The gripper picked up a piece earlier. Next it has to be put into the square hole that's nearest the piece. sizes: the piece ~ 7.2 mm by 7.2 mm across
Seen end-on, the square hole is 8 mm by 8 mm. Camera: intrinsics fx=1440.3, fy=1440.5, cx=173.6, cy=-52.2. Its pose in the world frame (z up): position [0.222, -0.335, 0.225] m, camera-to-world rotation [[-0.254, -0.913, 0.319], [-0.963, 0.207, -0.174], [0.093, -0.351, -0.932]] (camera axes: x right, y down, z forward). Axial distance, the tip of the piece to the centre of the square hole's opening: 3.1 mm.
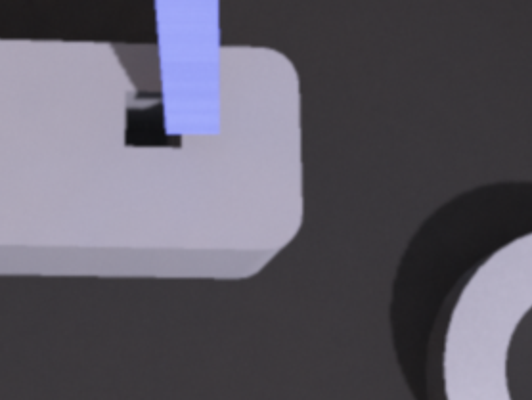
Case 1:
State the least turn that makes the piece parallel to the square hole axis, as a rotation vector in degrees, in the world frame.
[4, -13, 0]

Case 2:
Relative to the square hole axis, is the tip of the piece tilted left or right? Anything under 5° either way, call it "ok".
right

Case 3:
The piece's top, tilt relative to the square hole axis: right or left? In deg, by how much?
left, 7°

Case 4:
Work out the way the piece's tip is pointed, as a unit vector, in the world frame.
[-0.23, -0.06, -0.97]

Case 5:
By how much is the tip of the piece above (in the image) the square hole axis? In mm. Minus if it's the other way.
1

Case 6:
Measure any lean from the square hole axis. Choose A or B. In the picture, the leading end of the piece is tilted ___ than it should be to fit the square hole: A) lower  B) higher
A

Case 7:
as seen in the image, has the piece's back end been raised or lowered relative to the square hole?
it's been raised.

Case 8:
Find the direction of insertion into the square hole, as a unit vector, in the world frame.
[0.00, 0.00, -1.00]
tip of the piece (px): (193, 110)
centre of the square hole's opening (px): (153, 119)
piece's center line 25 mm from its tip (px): (189, 21)
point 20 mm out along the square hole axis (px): (165, 81)
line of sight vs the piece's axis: 26°
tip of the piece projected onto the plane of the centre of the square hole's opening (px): (190, 115)
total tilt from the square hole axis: 14°
